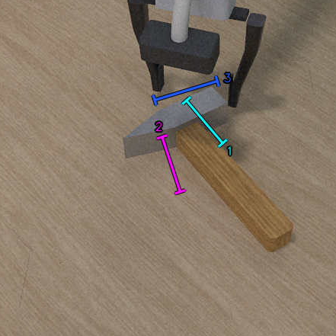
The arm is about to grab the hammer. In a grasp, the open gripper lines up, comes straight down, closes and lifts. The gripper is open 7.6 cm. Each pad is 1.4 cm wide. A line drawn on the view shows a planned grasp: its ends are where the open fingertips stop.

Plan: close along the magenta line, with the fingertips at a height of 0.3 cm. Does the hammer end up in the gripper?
No.
